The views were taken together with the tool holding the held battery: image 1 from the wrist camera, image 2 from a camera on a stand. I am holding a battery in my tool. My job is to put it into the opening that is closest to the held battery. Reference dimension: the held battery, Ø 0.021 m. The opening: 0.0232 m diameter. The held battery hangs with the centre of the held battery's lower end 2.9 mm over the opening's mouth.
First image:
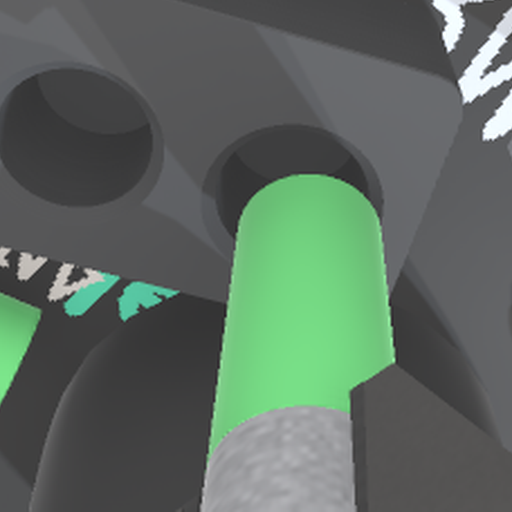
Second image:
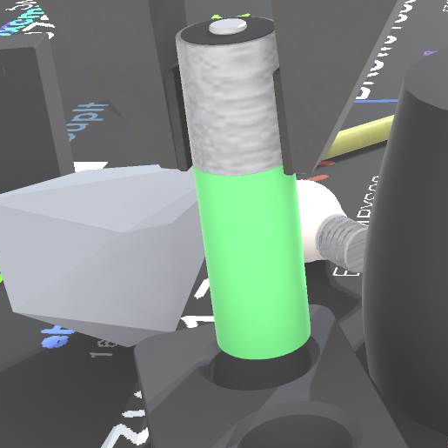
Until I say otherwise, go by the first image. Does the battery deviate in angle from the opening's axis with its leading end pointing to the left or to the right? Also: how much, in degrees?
0°

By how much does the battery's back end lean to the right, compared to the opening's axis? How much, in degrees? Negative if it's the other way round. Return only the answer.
0

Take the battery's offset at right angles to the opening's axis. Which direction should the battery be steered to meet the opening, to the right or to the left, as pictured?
It should be steered to the left.

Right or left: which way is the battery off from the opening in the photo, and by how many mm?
Right, 3 mm

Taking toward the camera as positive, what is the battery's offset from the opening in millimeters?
-3 mm

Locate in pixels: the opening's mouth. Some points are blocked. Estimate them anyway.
[292, 205]

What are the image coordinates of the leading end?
[309, 234]

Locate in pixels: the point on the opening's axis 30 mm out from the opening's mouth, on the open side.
[287, 347]

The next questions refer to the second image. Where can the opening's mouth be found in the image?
[259, 356]

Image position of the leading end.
[264, 336]

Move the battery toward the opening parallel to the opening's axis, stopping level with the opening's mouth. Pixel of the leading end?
[265, 347]

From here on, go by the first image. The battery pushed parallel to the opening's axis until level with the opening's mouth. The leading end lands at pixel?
[309, 222]

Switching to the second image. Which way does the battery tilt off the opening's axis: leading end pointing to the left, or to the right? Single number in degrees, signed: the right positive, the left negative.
-1

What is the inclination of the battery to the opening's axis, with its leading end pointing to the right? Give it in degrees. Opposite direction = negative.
-1

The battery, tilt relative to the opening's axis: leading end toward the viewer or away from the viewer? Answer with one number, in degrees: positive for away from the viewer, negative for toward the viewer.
0
